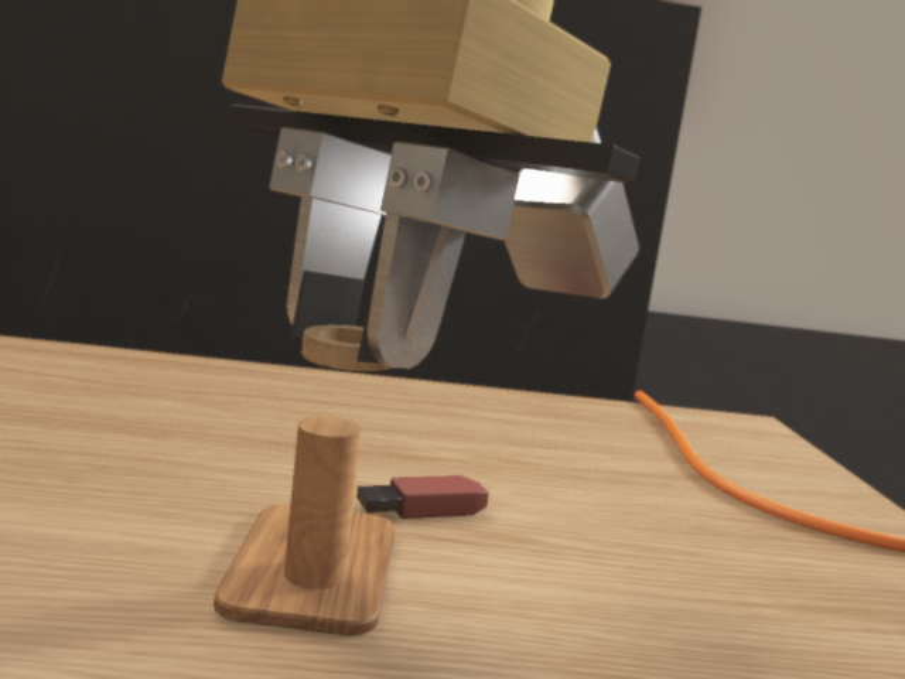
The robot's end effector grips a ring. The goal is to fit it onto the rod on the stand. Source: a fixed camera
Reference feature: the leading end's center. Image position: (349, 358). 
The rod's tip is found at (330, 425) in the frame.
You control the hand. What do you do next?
Shift the ring 3.2 mm left and 3.1 mm closer to the camera. Then push it straight on.
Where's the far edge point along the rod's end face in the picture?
(331, 416)
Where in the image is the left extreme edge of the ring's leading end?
(302, 353)
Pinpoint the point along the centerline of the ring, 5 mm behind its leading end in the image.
(351, 339)
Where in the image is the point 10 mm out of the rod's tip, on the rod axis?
(333, 389)
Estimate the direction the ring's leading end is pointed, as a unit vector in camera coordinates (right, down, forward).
[-0.13, 0.97, 0.20]
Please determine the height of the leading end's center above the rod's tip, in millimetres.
18.0
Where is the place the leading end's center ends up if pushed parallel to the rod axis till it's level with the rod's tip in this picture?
(342, 423)
